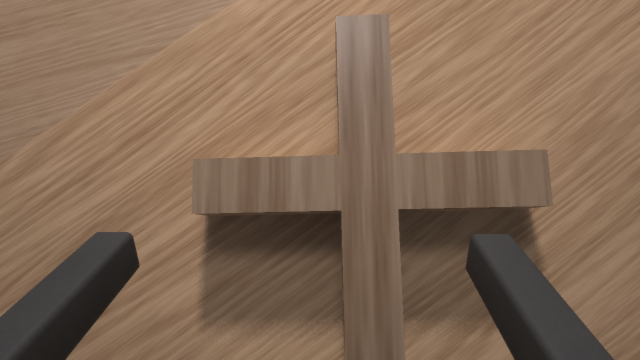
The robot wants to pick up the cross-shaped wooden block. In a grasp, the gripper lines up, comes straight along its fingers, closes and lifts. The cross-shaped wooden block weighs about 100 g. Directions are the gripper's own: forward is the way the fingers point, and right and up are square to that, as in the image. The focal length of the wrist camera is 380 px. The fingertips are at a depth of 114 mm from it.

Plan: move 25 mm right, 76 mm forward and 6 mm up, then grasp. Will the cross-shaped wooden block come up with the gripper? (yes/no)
no

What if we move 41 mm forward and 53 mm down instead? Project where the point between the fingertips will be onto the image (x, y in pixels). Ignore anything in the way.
(311, 299)

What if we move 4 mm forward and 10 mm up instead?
(300, 212)
